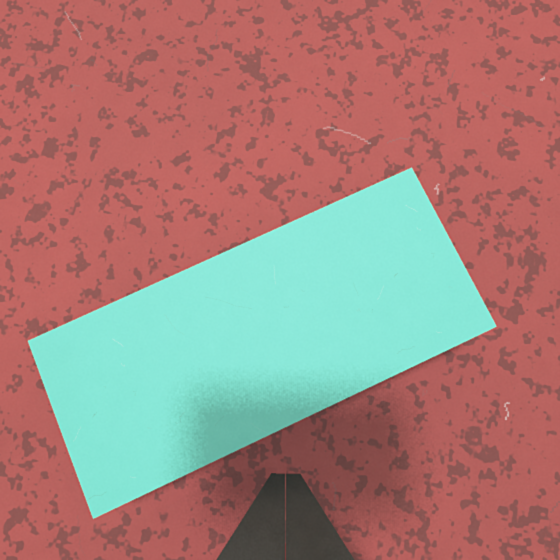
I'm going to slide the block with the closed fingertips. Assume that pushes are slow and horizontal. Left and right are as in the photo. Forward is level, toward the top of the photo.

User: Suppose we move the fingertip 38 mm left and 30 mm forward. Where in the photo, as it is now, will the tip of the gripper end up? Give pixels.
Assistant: (161, 379)

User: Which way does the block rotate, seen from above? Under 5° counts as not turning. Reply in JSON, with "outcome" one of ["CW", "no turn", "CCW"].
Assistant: {"outcome": "CW"}
